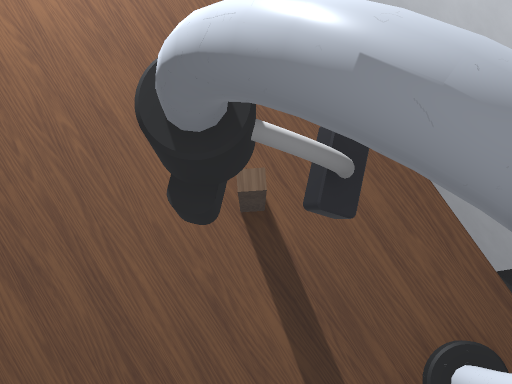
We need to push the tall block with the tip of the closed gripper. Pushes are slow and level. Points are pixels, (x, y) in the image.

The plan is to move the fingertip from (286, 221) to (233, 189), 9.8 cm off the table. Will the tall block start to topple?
Yes.
